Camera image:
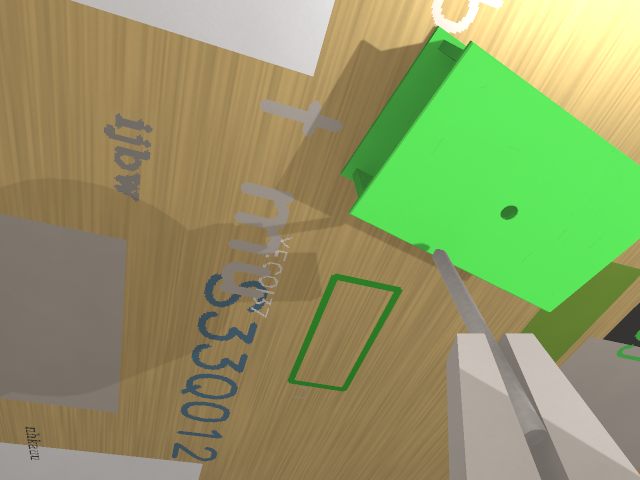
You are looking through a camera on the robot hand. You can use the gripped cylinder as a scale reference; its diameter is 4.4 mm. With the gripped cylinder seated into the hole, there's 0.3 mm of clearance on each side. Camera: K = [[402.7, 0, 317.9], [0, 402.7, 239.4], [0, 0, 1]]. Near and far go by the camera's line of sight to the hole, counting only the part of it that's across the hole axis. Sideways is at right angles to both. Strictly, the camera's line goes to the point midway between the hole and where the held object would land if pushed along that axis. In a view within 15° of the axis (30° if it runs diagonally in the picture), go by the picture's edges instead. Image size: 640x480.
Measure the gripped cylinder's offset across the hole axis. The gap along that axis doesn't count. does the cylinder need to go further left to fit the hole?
no
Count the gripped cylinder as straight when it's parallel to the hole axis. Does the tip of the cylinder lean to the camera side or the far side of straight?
It leans to the far side, by 7°.
